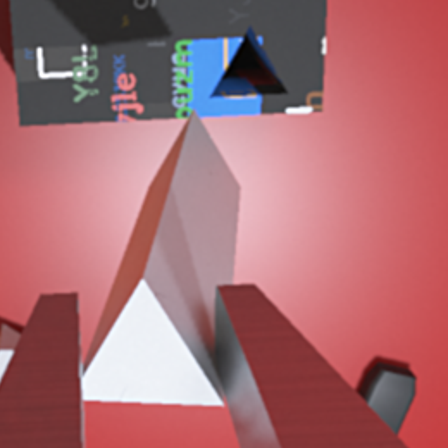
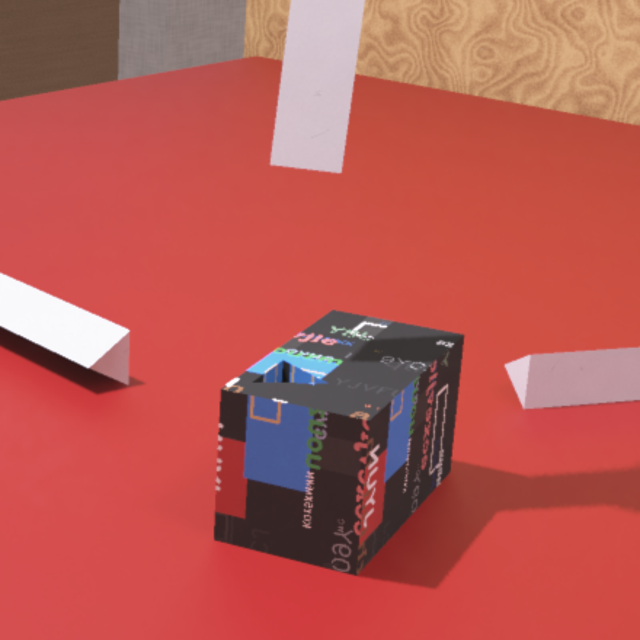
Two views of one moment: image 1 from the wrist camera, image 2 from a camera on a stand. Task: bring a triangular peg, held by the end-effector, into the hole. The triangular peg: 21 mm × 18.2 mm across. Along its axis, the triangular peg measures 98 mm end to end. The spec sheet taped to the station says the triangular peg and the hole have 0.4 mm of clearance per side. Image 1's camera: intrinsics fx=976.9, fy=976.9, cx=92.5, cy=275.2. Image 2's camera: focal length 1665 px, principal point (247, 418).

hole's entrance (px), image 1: (249, 72)
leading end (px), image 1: (194, 161)
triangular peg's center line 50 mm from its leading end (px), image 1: (175, 237)
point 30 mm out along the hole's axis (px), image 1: (270, 95)
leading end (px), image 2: (302, 167)
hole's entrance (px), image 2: (287, 374)
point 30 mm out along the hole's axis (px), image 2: (294, 276)
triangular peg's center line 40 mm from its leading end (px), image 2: (321, 28)
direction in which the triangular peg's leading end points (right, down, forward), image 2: [-0.12, 0.97, 0.21]
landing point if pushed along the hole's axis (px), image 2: (291, 348)
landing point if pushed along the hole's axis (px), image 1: (169, 107)

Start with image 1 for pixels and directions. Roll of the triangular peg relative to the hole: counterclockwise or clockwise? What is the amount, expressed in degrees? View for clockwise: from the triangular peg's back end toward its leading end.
0 degrees

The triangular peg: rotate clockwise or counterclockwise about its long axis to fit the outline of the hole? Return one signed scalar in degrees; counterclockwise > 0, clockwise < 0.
0

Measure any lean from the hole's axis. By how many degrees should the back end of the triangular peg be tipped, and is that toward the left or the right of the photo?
11°, toward the right.

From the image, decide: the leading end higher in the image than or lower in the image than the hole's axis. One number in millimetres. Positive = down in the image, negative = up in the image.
9.4

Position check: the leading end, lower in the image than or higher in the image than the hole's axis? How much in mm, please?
lower, 9.4 mm

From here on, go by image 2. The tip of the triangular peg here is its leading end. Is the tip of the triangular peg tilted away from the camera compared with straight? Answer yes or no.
no

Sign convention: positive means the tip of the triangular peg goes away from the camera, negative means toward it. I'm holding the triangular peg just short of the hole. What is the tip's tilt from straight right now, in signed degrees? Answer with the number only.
-10
